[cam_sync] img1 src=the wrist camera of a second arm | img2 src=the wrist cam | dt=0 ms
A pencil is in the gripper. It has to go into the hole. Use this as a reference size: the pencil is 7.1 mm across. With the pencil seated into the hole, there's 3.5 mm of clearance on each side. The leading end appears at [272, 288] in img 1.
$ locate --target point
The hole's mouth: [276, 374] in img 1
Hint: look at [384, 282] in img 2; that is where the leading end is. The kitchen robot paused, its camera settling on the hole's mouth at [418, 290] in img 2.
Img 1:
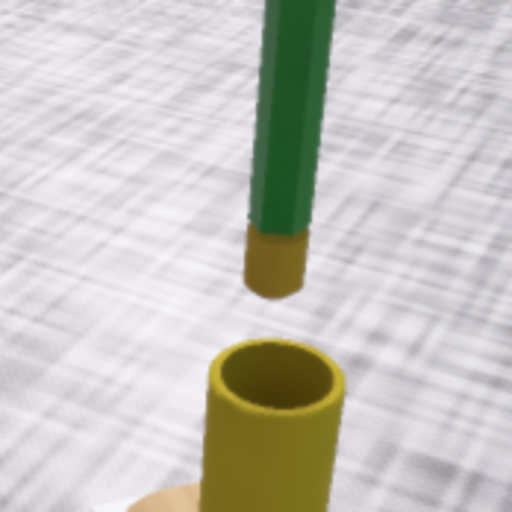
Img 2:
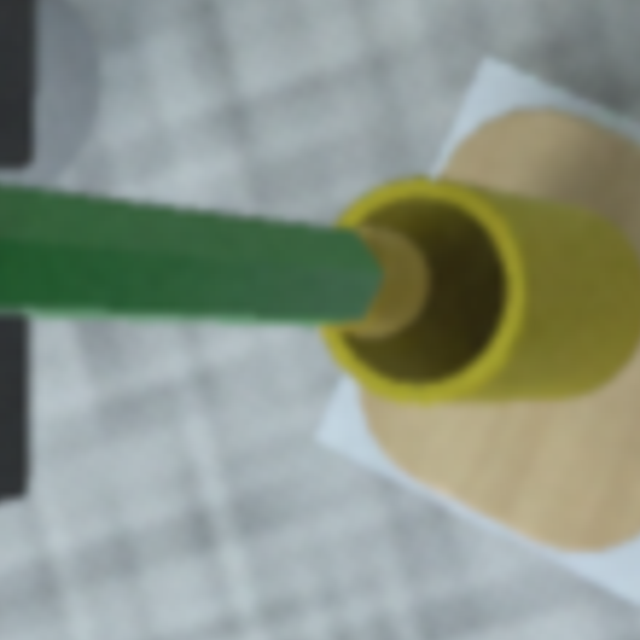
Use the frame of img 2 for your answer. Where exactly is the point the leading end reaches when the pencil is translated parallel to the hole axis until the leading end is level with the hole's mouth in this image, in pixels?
[453, 288]
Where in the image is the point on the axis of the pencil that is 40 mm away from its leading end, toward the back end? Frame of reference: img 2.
[112, 260]
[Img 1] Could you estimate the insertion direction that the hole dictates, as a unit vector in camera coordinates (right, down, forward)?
[0.00, 0.83, 0.56]
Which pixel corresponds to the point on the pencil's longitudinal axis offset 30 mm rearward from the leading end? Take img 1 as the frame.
[296, 41]
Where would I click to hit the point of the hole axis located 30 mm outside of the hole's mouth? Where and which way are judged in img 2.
[250, 276]
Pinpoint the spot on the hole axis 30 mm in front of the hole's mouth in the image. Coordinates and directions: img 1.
[300, 157]
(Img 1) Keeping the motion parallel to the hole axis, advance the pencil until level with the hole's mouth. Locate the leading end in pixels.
[262, 384]
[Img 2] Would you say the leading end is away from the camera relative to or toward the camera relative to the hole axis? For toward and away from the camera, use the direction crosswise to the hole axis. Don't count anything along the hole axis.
Toward
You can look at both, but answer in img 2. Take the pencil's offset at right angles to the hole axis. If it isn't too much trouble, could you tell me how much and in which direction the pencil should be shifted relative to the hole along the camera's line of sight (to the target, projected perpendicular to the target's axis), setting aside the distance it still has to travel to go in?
2.8 mm away from the camera
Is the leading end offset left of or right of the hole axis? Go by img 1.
Left
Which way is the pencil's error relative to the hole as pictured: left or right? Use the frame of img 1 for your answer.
Left
